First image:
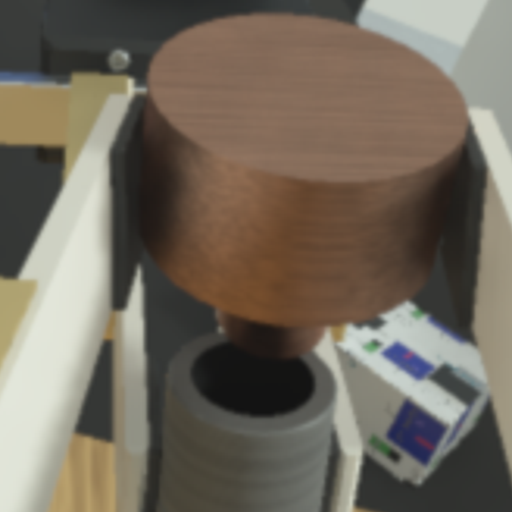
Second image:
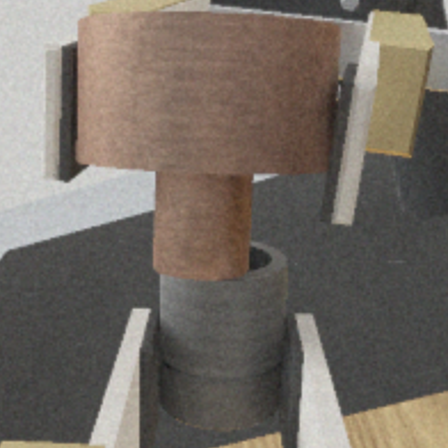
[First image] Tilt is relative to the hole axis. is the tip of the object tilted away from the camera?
yes

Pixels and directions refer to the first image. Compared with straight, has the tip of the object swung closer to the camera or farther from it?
farther

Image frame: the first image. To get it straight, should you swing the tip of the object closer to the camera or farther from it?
closer

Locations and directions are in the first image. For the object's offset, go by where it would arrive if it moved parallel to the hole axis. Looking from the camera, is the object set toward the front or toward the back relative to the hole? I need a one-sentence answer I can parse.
It is set toward the back.

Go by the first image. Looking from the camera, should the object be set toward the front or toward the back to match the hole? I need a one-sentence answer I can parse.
It should be set toward the front.

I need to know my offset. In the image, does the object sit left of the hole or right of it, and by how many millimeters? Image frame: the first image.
Right of it, 1.6 mm
